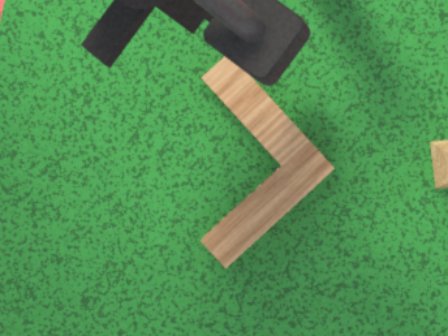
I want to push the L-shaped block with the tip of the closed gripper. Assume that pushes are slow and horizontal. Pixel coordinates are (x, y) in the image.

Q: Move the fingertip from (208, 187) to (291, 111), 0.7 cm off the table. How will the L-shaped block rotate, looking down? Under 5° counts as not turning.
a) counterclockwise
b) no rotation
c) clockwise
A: c
